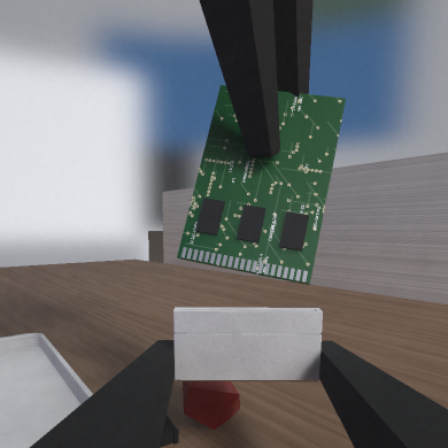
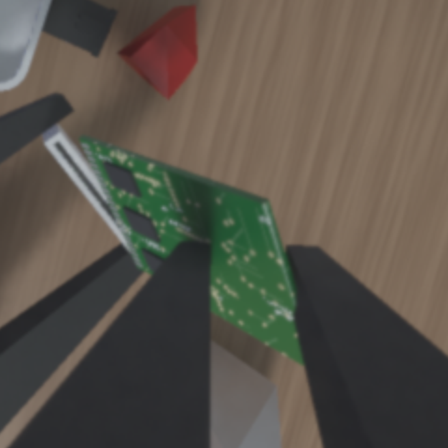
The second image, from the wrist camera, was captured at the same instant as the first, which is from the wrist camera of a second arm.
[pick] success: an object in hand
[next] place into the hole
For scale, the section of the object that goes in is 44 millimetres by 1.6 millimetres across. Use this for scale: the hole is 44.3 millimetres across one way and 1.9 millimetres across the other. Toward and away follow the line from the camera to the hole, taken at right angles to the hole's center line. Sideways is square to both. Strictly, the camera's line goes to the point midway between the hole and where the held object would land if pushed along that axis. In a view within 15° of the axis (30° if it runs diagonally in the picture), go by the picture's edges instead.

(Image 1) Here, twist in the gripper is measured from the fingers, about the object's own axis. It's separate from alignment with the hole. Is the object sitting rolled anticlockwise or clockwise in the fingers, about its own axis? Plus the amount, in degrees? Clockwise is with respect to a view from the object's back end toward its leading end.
Anticlockwise, 25°
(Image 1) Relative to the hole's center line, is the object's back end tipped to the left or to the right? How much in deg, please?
Right, 12°
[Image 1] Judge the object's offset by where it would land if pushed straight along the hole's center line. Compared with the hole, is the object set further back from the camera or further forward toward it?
Further back
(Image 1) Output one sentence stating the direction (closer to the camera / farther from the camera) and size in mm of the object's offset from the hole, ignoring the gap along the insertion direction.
The object is 2.1 mm farther from the camera.
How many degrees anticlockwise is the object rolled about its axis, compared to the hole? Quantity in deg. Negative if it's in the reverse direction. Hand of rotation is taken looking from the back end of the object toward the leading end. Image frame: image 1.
-10
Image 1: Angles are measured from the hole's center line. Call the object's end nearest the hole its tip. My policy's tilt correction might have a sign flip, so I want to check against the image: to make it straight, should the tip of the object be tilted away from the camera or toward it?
The tip should be tilted away from the camera.
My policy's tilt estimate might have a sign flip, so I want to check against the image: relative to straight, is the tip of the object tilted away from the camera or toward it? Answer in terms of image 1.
The tip is tilted toward the camera.
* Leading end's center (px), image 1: (241, 271)
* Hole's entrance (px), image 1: (247, 309)
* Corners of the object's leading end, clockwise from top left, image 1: (177, 257), (308, 284), (308, 285), (178, 258)
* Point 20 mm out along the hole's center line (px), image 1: (248, 247)
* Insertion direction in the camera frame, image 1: [0.00, 0.99, 0.16]
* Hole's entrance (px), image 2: (102, 201)
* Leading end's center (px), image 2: (111, 204)
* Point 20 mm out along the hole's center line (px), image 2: (113, 224)
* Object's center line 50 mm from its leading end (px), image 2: (239, 266)
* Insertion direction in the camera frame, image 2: [-0.33, -0.18, 0.92]
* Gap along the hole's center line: 12.3 mm
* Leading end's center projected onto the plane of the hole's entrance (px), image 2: (104, 191)
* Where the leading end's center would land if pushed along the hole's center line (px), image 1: (240, 307)
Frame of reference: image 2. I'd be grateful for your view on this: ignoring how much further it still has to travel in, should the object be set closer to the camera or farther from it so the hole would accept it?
farther
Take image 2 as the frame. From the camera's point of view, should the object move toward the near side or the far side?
Toward the far side.
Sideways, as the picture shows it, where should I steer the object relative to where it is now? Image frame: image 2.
Further left
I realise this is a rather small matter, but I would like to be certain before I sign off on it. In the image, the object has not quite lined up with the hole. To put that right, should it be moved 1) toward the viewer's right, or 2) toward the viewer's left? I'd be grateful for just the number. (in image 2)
2
